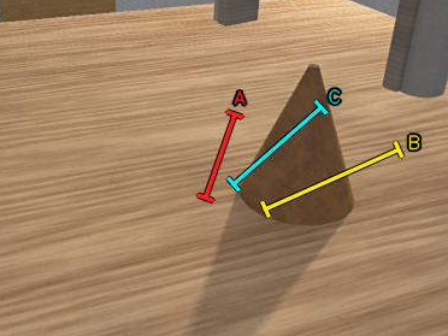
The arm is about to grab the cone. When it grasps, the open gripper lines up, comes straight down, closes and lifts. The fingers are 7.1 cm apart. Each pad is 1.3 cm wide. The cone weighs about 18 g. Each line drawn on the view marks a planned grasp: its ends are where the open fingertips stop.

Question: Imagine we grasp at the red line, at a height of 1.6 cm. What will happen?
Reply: The fingers miss it, and close on air.
